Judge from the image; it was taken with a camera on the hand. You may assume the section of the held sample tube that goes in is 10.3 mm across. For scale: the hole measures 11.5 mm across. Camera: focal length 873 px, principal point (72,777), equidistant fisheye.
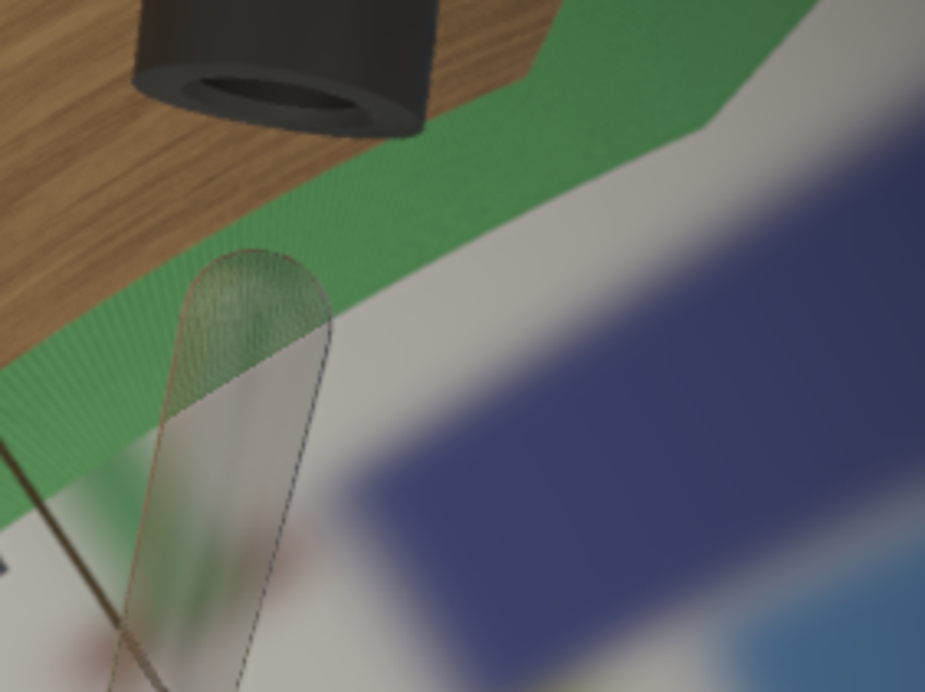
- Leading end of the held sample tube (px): (272,251)
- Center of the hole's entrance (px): (278,103)
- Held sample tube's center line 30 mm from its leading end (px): (184,639)
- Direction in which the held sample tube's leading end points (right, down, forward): [0.15, -0.80, -0.58]
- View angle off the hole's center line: 77°
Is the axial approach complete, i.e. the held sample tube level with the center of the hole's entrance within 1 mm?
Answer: No
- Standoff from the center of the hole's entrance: 1.17 cm
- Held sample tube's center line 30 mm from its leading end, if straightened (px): (206,649)
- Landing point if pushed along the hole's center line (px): (294,91)
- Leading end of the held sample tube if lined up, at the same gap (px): (257,252)
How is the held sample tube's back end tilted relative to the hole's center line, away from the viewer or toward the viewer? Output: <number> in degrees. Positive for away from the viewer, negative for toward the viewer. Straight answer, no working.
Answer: 2
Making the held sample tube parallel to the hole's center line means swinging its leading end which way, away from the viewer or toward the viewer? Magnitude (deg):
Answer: Away, 2°
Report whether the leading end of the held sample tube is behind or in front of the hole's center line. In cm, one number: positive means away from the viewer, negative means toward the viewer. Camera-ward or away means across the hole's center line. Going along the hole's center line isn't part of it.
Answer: -0.50
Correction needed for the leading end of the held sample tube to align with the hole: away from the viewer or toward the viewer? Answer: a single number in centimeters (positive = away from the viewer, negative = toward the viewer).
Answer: 0.50
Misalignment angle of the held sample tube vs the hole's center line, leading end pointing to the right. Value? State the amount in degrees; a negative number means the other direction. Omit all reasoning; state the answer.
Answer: 3
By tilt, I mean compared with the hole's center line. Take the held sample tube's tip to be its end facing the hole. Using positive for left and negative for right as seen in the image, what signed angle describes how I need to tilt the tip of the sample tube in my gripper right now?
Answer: 3°
